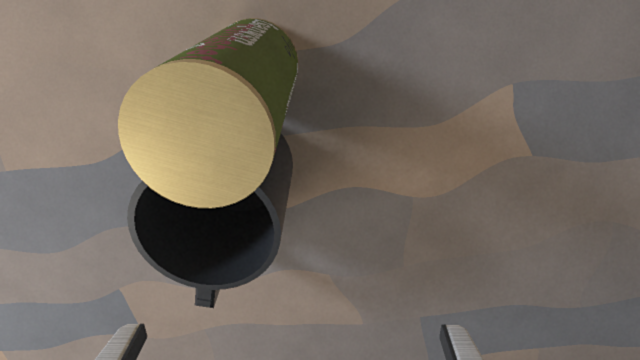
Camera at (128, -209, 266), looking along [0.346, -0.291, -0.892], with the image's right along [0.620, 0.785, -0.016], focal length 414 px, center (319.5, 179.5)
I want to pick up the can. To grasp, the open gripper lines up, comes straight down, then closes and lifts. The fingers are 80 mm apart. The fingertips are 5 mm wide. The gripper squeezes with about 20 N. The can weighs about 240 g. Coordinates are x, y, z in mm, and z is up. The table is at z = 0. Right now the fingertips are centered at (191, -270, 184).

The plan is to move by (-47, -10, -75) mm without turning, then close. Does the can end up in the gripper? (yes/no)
yes
